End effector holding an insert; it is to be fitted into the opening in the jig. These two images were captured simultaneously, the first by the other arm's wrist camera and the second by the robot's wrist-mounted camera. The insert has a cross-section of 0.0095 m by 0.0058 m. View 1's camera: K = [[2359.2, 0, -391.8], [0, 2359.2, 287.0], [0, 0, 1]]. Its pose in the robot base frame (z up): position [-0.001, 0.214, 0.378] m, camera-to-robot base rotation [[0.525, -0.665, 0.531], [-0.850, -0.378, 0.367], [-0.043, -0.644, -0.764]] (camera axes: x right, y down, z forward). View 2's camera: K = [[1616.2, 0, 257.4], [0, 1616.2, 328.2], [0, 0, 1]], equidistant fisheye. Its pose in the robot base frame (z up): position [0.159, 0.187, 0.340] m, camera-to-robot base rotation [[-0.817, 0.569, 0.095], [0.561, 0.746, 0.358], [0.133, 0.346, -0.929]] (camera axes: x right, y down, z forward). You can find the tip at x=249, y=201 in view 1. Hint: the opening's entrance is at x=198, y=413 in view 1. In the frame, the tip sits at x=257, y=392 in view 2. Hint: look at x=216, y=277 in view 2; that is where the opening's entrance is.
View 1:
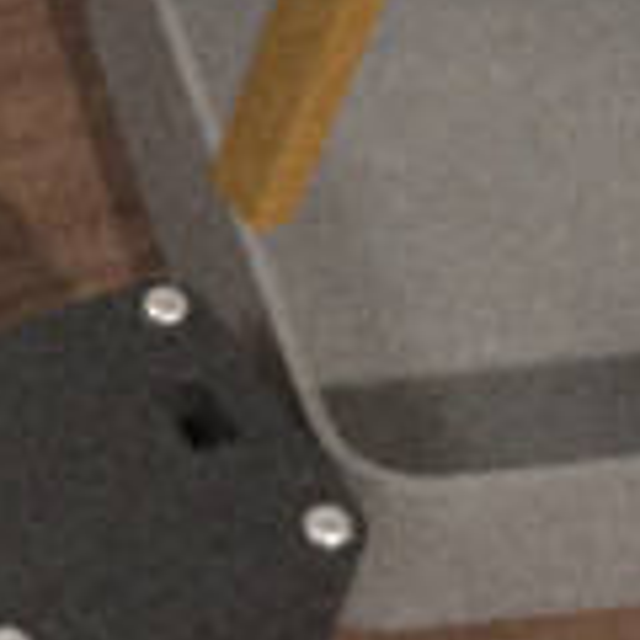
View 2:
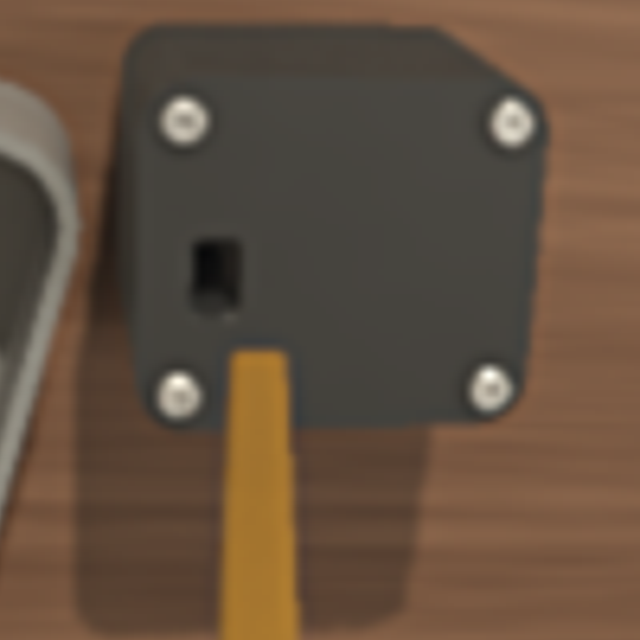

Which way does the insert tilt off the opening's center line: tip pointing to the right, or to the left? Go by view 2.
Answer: Right

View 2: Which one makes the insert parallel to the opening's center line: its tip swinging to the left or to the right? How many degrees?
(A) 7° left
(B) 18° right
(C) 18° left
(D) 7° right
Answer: A

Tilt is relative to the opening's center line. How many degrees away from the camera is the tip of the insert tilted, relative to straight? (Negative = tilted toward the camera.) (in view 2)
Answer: 3°

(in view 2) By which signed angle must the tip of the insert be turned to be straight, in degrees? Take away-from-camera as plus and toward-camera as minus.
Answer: -3°
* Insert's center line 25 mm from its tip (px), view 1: x=317, y=28
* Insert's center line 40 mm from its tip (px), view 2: x=257, y=575
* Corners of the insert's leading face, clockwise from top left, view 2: x=236, y=356, x=279, y=356, x=279, y=428, x=236, y=428
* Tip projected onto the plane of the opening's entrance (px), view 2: x=217, y=277
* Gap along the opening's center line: 38.6 mm
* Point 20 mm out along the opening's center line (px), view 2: x=234, y=332
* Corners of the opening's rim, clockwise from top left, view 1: x=153, y=391, x=199, y=374, x=244, y=435, x=196, y=453
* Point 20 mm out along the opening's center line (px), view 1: x=223, y=308
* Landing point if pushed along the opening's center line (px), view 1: x=197, y=414

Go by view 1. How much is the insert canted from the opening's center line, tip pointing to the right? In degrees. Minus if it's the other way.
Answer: -6

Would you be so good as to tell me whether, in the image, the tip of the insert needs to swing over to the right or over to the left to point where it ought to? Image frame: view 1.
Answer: It needs to swing 6° over to the right.
